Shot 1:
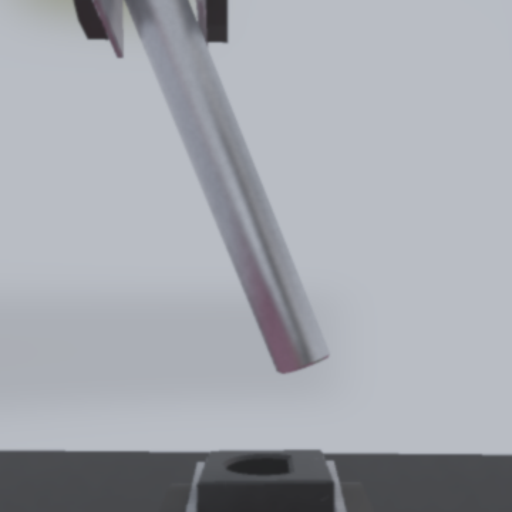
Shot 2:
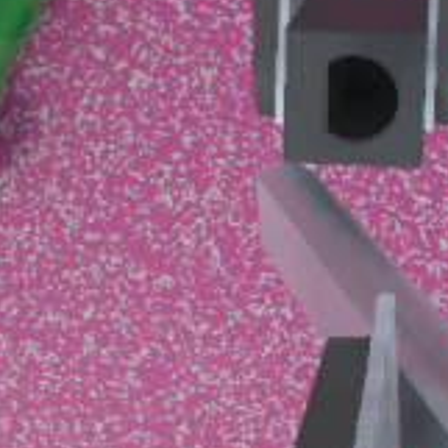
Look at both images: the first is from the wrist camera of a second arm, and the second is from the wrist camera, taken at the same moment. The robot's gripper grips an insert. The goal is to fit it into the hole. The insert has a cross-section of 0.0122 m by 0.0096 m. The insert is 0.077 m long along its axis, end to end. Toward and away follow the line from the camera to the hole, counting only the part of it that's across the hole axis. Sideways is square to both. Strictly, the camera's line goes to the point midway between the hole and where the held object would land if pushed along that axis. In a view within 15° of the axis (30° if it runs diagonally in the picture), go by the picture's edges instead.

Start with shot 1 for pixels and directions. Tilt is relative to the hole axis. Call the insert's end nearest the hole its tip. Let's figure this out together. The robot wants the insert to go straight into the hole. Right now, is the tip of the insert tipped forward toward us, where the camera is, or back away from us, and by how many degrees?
Back away from us, 3 degrees.

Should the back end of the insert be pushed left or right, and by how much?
Right, 22°

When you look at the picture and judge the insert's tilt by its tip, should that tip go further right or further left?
The tip should go further left.

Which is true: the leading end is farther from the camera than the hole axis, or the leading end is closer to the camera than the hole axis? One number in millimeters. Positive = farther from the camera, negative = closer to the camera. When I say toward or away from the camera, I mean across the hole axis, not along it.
11

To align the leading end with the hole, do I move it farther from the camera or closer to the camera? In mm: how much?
11 mm closer
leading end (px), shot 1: (308, 361)
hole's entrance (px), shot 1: (265, 463)
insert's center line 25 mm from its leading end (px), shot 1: (256, 231)
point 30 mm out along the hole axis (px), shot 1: (263, 280)
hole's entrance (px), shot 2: (354, 100)
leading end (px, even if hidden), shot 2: (282, 204)
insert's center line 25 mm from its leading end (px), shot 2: (332, 270)
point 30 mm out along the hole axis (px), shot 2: (332, 167)
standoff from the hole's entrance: 16 mm
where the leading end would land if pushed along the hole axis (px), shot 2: (298, 166)
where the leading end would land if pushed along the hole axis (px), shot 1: (309, 448)

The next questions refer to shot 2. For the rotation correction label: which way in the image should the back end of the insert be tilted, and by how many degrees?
Left, 20°

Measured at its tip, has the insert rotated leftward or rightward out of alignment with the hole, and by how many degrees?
Leftward, 20°
